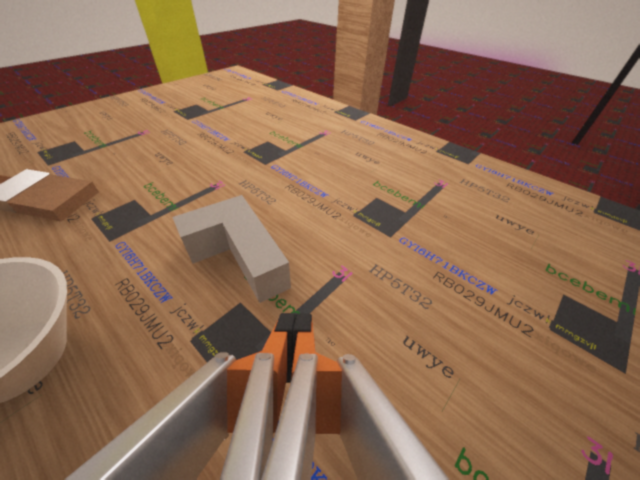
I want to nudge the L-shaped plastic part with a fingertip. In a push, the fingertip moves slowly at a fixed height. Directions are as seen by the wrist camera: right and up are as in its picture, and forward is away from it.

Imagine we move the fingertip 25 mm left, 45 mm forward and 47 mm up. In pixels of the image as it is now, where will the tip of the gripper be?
(264, 247)

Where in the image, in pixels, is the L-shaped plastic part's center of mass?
(237, 241)

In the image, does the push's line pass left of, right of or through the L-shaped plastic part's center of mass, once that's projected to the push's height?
Right of it

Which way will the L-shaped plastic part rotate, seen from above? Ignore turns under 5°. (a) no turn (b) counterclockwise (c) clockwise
b
